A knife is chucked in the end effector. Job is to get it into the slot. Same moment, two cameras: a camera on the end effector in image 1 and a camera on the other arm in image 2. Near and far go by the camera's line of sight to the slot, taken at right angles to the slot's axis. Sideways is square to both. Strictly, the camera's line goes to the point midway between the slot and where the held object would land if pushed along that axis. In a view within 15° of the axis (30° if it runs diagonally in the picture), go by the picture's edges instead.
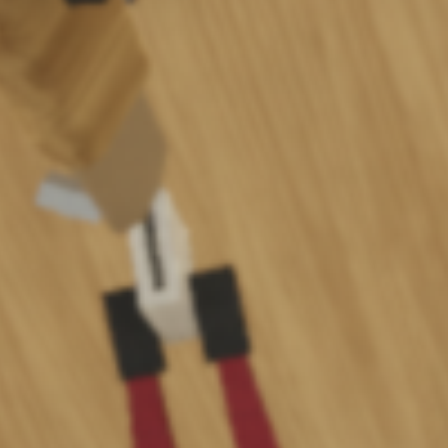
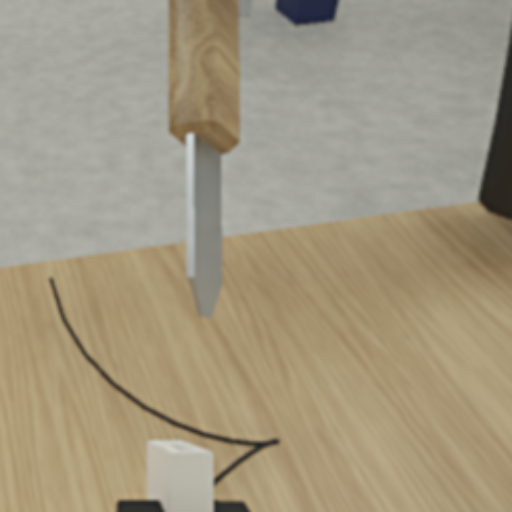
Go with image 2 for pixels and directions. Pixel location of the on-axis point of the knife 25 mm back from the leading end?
[205, 206]
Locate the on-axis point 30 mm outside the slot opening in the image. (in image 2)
[178, 315]
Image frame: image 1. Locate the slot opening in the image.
[151, 245]
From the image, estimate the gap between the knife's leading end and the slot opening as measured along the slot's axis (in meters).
0.0293 m
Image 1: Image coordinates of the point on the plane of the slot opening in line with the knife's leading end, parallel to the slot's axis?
[179, 259]
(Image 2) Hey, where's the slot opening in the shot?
[177, 445]
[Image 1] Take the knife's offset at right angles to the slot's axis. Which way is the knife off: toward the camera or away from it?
Toward the camera, 5.7 mm.
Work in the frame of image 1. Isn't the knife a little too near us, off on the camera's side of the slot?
Yes
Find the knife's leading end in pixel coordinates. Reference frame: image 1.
[150, 205]
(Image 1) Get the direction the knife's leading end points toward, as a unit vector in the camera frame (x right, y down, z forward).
[0.00, 0.25, 0.97]
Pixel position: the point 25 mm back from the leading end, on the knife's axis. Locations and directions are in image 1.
[117, 147]
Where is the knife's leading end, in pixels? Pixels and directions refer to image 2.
[205, 316]
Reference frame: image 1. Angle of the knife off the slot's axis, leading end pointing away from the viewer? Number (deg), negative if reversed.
0
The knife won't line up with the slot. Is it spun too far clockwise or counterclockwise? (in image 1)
It's spun 36° too far clockwise.
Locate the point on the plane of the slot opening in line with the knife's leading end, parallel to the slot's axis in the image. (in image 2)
[205, 447]
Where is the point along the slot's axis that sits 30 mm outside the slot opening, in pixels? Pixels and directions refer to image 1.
[118, 189]
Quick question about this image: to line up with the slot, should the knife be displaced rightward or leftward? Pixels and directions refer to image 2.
It should be displaced leftward.
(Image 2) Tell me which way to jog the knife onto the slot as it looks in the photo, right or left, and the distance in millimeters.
Left, 6.0 millimeters
